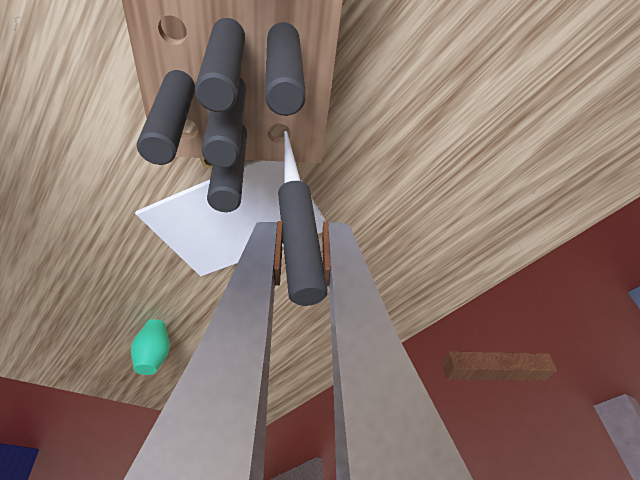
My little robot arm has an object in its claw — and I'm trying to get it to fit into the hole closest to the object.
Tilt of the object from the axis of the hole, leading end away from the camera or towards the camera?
Towards
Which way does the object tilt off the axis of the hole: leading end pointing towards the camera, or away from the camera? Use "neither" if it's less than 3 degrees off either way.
Towards
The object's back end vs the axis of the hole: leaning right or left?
Right
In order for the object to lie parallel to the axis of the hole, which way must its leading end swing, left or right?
Right
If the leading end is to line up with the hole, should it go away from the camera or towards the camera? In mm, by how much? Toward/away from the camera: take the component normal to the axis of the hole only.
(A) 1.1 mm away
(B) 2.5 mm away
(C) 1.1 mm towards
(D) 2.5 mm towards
B
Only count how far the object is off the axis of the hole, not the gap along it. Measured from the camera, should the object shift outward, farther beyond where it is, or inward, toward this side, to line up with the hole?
Outward
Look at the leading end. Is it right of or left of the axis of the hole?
Right
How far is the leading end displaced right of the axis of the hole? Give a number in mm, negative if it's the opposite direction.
2.8
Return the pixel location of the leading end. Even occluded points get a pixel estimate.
[285, 132]
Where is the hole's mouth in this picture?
[279, 133]
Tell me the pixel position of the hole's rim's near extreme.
[279, 123]
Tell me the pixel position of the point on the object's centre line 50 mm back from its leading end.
[297, 215]
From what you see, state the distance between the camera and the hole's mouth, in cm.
19.2 cm
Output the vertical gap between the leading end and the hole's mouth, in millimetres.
3.2 mm
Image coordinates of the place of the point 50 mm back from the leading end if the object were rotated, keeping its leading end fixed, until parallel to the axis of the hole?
[288, 207]
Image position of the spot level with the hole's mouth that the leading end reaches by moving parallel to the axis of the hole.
[285, 128]
